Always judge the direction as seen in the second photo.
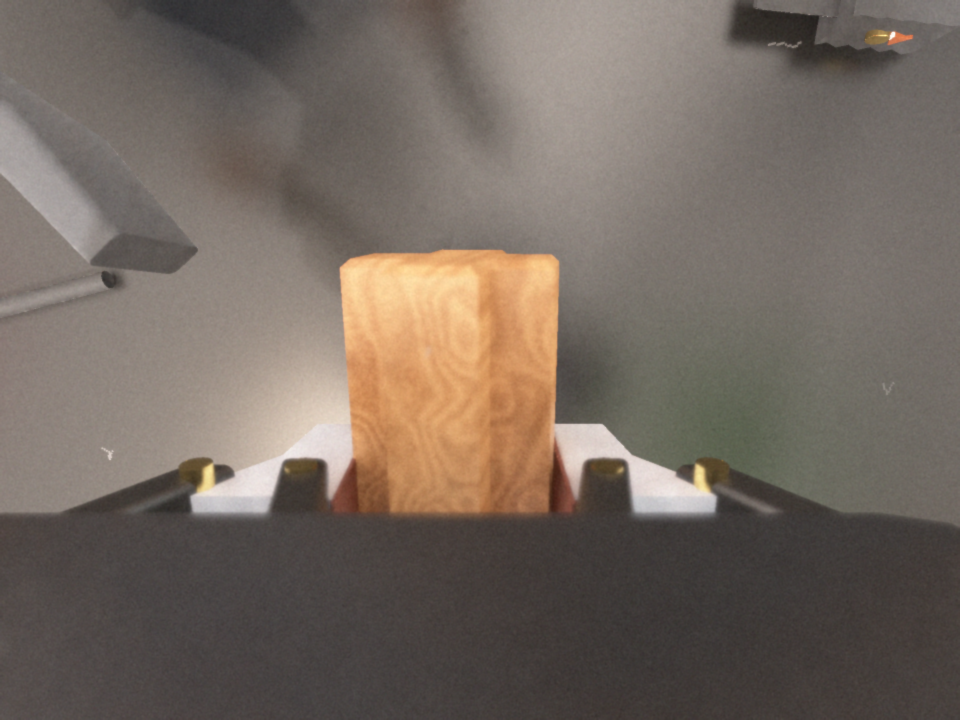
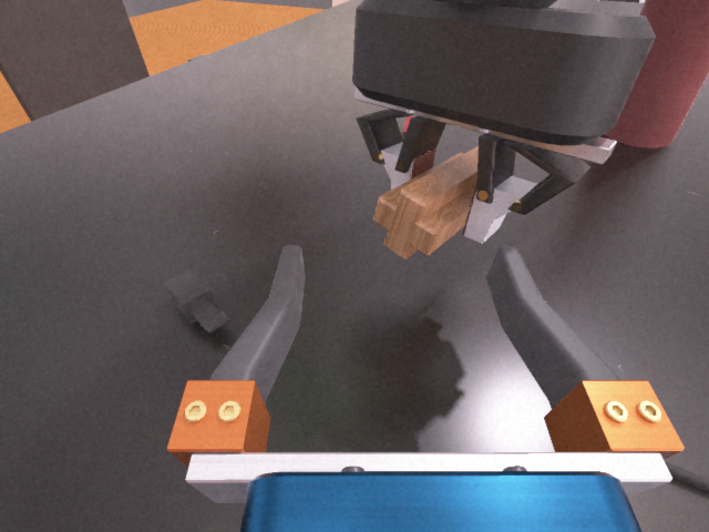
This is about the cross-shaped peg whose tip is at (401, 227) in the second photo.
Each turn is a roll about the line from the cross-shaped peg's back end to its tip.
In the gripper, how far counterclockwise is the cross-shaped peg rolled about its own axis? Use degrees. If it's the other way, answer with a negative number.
-10
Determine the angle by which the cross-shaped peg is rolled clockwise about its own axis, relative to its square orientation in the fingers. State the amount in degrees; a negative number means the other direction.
10
